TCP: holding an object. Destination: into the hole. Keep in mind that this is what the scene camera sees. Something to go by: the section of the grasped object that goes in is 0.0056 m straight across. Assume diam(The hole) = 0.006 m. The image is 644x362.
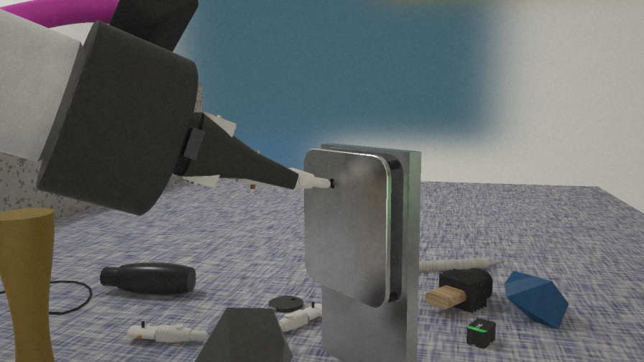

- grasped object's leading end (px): [329, 184]
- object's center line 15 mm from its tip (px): [307, 180]
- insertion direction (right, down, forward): [0.80, -0.09, 0.60]
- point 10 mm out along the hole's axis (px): [318, 185]
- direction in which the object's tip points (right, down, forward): [0.86, 0.14, 0.49]
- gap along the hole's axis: 2.5 mm
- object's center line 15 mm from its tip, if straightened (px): [308, 186]
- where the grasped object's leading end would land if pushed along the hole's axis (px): [332, 183]

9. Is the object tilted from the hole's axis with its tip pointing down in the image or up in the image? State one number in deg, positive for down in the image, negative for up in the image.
14
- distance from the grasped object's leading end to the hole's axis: 0.1 mm
